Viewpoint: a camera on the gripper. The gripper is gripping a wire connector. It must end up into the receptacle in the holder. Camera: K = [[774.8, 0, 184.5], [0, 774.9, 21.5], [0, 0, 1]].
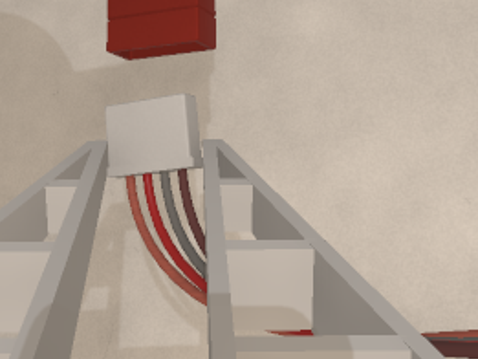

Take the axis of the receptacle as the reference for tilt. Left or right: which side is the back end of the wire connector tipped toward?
Right

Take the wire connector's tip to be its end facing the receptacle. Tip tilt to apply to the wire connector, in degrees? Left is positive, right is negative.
-5°

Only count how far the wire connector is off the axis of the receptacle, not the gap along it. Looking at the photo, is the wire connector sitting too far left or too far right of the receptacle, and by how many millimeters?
Too far left, 2.5 mm

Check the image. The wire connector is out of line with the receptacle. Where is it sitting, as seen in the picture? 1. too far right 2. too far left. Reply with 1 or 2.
2
